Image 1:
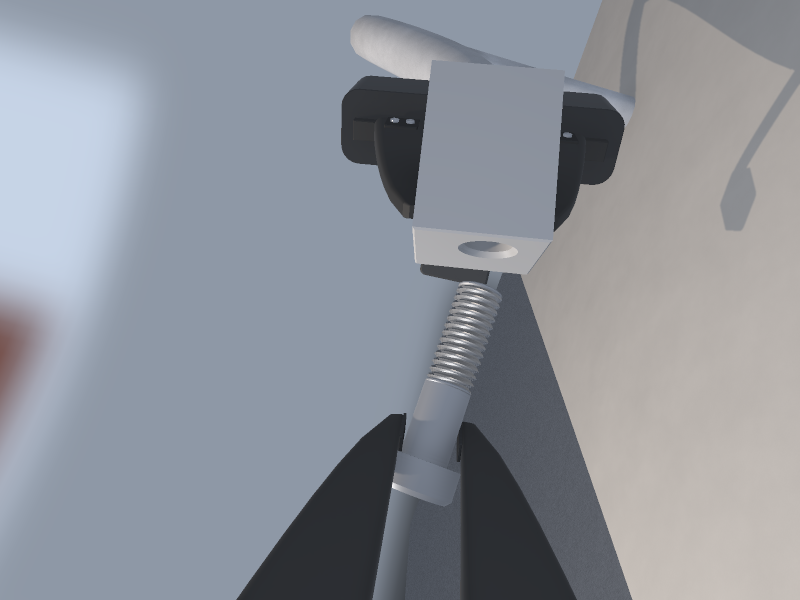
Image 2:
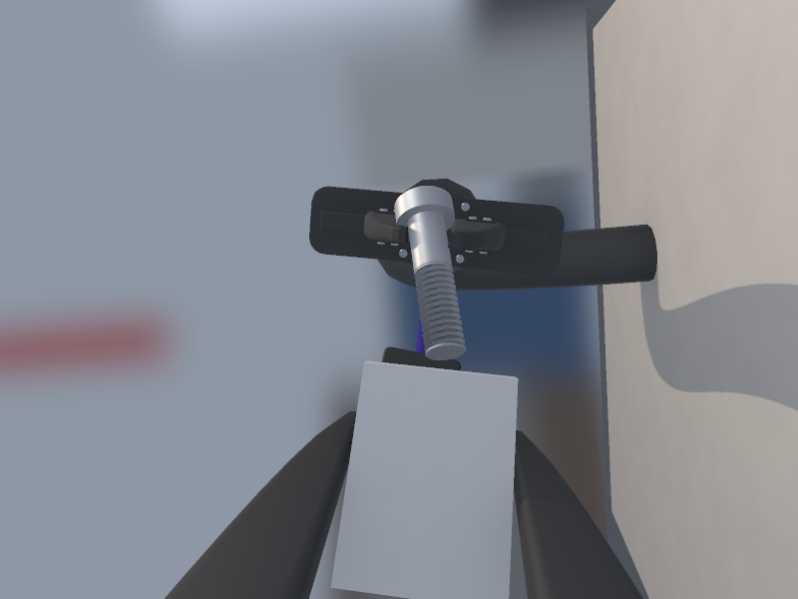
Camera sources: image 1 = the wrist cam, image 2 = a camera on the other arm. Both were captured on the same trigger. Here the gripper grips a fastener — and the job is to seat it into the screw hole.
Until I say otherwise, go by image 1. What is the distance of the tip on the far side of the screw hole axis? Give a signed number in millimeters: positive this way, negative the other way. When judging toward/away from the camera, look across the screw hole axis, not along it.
-7.8
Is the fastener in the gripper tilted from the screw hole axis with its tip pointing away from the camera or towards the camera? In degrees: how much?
5° away
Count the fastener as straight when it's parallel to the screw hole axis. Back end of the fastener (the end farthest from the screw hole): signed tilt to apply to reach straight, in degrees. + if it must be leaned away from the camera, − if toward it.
5°
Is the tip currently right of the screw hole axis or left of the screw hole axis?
left
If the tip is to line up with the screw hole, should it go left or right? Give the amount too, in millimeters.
1.1 mm right
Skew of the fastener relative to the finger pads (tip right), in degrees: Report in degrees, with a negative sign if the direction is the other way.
13
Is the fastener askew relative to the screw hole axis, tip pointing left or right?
right
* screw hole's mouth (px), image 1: (487, 250)
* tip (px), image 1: (480, 289)
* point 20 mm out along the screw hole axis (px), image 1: (482, 304)
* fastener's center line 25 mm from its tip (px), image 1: (457, 358)
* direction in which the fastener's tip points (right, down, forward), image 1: [0.34, -0.91, 0.24]
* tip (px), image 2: (445, 353)
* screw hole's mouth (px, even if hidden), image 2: (447, 392)
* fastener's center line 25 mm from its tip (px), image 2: (436, 294)
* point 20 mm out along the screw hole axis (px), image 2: (452, 338)
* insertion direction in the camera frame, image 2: [-0.12, 0.92, -0.37]
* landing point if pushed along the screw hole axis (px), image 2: (441, 396)
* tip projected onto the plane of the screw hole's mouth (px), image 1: (485, 243)
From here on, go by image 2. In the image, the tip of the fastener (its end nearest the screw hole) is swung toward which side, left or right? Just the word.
right
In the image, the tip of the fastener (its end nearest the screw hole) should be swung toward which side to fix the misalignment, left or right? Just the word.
left
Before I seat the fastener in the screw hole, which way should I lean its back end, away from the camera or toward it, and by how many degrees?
Toward the camera, by 4 degrees.
